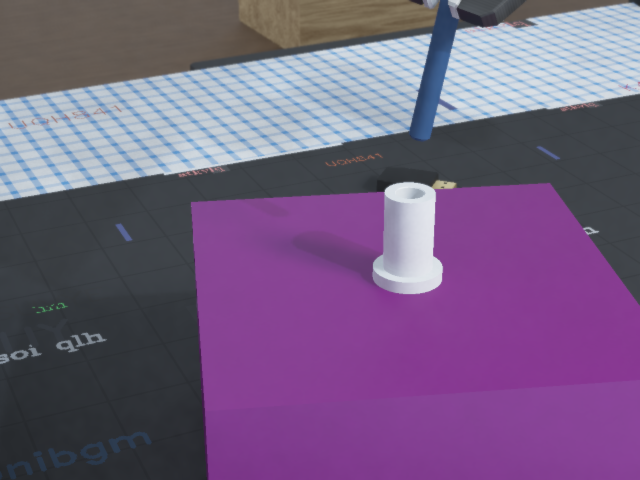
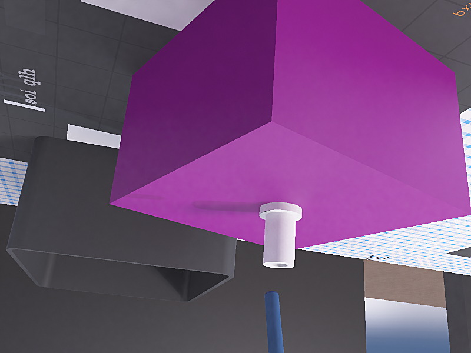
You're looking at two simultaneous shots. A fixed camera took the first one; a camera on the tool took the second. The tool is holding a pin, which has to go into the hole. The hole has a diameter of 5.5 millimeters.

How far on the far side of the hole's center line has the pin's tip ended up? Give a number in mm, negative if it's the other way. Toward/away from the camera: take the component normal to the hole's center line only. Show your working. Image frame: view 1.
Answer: View 1: tip at (418, 138), hole at (410, 192)
View 2: tip at (271, 292), hole at (278, 265)
Let g be the gap along the axis, d the offset away from view 1's camera, and s the offset to the right in view 1
s ≈ 1.3 mm
In view 1 it looks 10.5 mm out along the axis: 0.91 g + 0.41 d = 10.5
In view 2 it looks 8.1 mm out along the axis: 0.98 g - 0.16 d - 0.12 s = 8.1
Solving: g = 9.3 mm, d = 5.1 mm
Answer: 5.1

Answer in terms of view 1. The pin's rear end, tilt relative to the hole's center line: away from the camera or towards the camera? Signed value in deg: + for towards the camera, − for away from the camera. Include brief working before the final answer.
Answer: Tip at (418, 138)
20 mm back along its center line: (442, 39)
If it were straight, that would be at (422, 38)
The difference has a component of 1.5 px away from the camera
At about 1.57 px/mm, that's 1.5 / 1.57 = 1.0 mm
Its rear end leans asin(1.0 / 20) = 3° that way, so its tip points towards the camera
Answer: -3

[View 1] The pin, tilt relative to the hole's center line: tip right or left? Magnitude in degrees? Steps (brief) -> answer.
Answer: Tip at (418, 138)
20 mm back along its center line: (442, 39)
If it were straight, that would be at (422, 38)
The difference has a component of 20.3 px right
At about 5.38 px/mm, that's 20.3 / 5.38 = 3.8 mm
Its rear end leans asin(3.8 / 20) = 11° that way, so its tip points left
Answer: Left, 11°
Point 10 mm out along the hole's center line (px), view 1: (411, 144)
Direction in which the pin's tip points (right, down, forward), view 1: [-0.19, 0.89, 0.41]
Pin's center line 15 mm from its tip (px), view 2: (275, 344)
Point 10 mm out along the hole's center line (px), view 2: (277, 297)
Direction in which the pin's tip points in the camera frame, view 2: [-0.04, -0.86, 0.52]
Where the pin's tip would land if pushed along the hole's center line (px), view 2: (272, 261)
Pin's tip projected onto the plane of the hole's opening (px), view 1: (417, 182)

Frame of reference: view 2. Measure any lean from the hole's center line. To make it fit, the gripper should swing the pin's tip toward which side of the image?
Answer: Right

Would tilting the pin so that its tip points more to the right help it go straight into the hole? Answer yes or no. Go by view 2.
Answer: yes
